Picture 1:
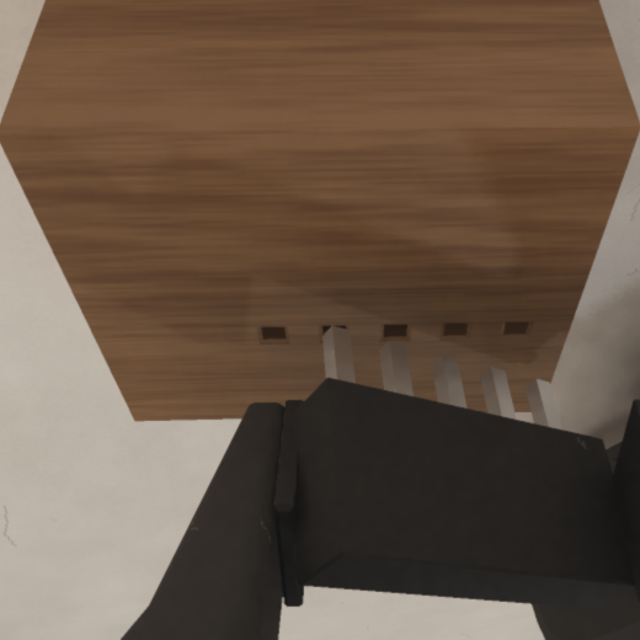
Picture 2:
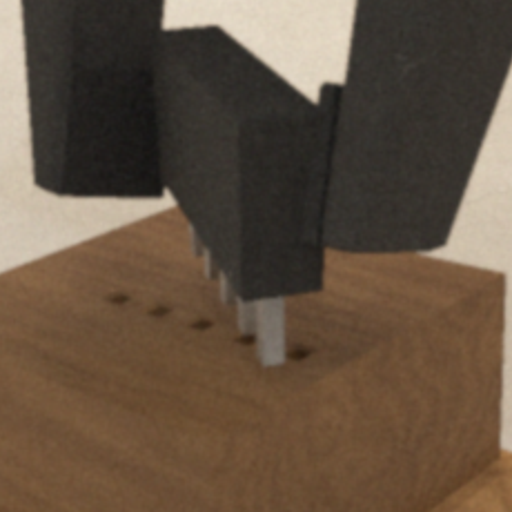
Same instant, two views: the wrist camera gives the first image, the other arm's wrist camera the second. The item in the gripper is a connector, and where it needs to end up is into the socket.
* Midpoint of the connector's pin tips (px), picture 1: (444, 360)
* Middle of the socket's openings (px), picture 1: (395, 333)
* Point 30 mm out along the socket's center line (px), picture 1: (407, 558)
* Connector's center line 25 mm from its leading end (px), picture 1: (479, 550)
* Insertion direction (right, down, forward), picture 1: [-0.03, -0.80, 0.59]
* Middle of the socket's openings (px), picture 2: (202, 322)
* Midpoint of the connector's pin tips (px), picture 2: (232, 301)
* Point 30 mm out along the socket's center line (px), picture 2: (179, 86)
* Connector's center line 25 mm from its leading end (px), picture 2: (228, 99)
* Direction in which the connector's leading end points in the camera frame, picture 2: [0.03, 0.86, 0.50]
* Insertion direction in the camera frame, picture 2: [0.09, 0.89, 0.45]
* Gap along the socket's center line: 4.4 mm
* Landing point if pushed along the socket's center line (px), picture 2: (235, 333)
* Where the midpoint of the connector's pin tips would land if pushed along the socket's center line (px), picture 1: (441, 333)

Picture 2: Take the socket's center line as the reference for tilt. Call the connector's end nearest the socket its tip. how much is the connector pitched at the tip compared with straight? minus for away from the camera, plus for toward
-3°

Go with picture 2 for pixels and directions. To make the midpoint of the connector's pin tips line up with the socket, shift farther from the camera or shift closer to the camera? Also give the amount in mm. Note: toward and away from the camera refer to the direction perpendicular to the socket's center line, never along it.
Farther, 4.5 mm

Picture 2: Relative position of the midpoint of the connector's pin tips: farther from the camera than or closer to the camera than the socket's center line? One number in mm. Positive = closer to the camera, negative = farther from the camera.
4.5

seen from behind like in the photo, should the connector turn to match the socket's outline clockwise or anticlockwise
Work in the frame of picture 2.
anticlockwise

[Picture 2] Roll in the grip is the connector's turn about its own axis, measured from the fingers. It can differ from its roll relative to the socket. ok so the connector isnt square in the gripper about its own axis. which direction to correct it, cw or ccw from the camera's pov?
ccw

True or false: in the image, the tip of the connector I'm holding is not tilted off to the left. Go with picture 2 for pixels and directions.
False

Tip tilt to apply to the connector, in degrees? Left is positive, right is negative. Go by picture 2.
-3°
